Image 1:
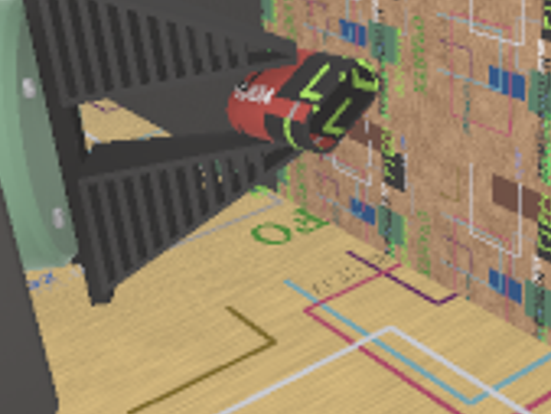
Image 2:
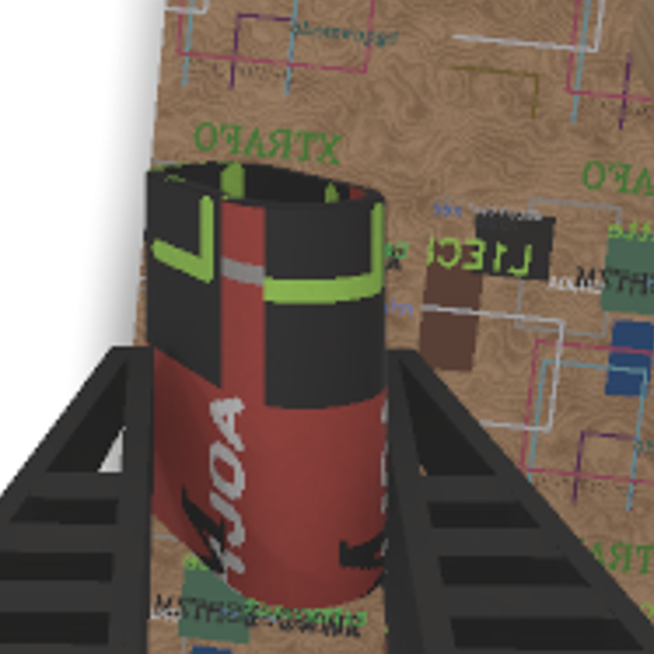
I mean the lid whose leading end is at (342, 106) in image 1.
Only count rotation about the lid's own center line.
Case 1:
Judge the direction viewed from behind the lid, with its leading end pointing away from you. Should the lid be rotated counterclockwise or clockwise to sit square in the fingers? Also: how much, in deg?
27.2° counterclockwise
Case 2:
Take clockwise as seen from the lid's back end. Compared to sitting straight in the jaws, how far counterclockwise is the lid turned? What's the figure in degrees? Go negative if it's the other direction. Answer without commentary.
-27.2
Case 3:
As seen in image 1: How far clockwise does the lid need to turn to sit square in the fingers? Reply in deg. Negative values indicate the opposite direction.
27.2
